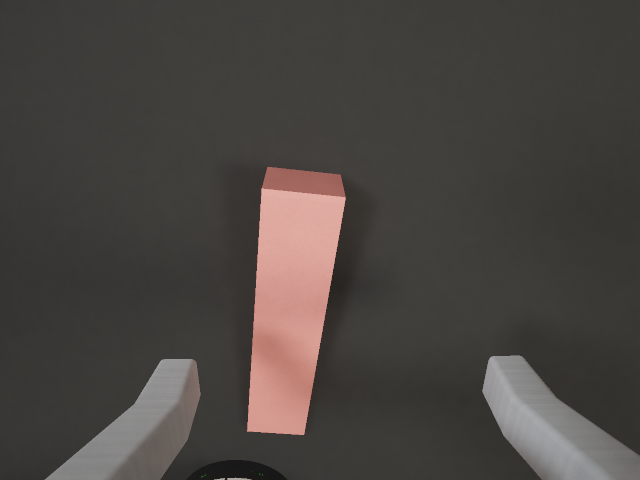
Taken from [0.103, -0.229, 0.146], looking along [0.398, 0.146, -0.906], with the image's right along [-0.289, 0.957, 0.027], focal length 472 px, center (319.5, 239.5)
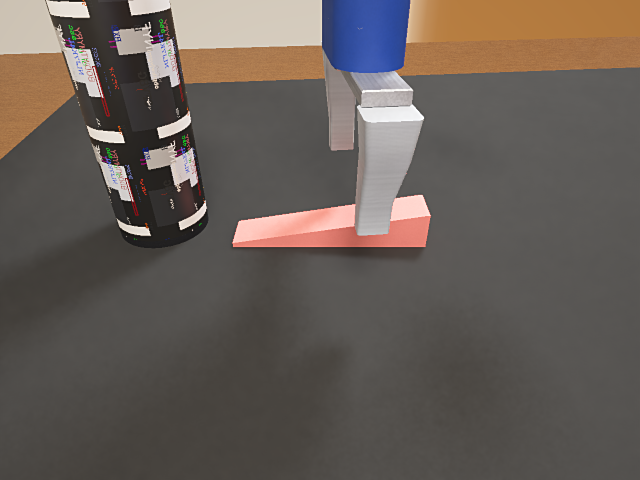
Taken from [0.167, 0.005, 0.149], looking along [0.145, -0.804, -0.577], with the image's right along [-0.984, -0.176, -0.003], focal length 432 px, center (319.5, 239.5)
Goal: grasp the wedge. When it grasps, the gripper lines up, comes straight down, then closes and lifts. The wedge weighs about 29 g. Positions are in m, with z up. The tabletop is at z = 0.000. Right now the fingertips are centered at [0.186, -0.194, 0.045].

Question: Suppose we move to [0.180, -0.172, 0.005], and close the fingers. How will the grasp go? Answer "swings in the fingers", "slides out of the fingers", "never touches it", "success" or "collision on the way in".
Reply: collision on the way in

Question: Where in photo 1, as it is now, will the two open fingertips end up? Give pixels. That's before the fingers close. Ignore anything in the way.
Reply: [287, 300] and [508, 298]

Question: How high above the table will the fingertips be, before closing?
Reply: 0.005 m
